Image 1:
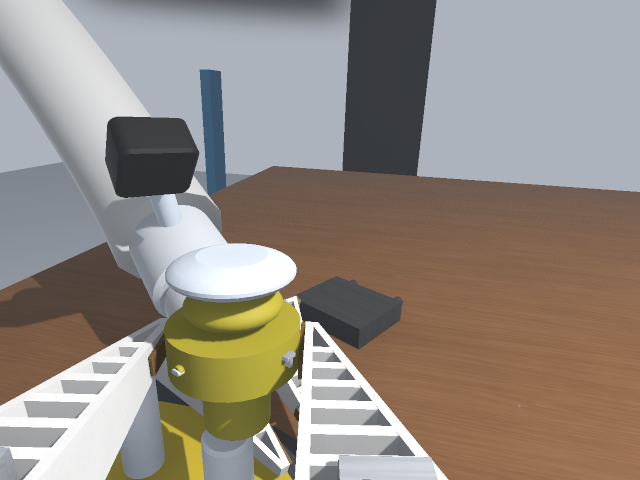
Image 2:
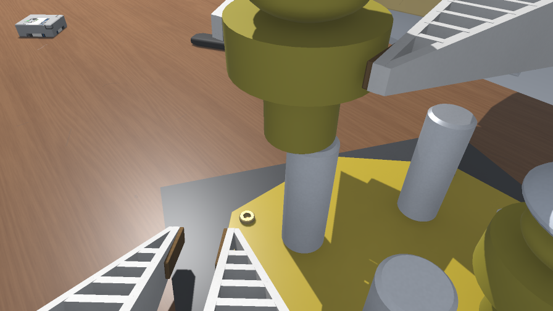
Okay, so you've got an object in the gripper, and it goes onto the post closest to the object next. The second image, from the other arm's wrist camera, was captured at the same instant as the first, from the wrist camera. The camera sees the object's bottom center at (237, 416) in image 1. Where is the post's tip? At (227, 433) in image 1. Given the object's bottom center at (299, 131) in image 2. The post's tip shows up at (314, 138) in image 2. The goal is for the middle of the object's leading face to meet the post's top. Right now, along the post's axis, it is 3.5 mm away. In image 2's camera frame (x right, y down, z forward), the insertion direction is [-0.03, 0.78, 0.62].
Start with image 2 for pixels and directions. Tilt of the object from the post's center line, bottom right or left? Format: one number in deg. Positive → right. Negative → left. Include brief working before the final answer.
Bottom at (299, 131)
30 mm back along its center line: (305, 37)
If it were straight, that would be at (308, 35)
The difference has a component of 2.5 px left
At about 3.9 px/mm, that's 2.5 / 3.9 = 0.6 mm
Its tail end leans asin(0.6 / 30) = 1° that way, so its bottom points right
Answer: 1
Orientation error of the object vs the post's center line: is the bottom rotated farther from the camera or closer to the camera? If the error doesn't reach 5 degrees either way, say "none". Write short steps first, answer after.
If it were straight, the object would be seen about 56° from end-on
It's seen about 54° from end-on
Its tail end leans 56 - 54 = 2° closer to the camera, so its bottom points farther from the camera
Answer: none
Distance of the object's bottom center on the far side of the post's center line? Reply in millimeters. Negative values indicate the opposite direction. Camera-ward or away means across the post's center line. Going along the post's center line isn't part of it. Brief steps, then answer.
Image 2: bottom at (299, 131), post at (314, 138)
Image 1: bottom at (237, 416), post at (227, 433)
Let g be the gap along the axis, d the offset away from image 2's camera, and s the offset to the right in image 2
s ≈ -4.6 mm
In image 2 it looks 1.5 mm out along the axis: 0.82 g + 0.57 d + 0.01 s = 1.5
In image 1 it looks 4.8 mm out along the axis: 0.71 g - 0.68 d - 0.19 s = 4.8
Solving: g = 3.4 mm, d = -2.2 mm
Answer: -2.2
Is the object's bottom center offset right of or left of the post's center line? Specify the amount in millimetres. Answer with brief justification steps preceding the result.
Bottom at (299, 131), post at (314, 138)
Gap along the axis ≈ 3.5 mm
Pushed straight on, it lands at (299, 140)
Its miss has a component of 14.7 px left
Scale that way ≈ 3.17 px/mm
Offset = 14.7 / 3.17 = 4.6 mm
Answer: left, 4.6 mm
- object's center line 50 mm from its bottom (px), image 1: (233, 279)
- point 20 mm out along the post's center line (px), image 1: (224, 384)
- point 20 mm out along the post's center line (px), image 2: (320, 81)
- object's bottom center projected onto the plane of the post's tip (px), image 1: (238, 424)
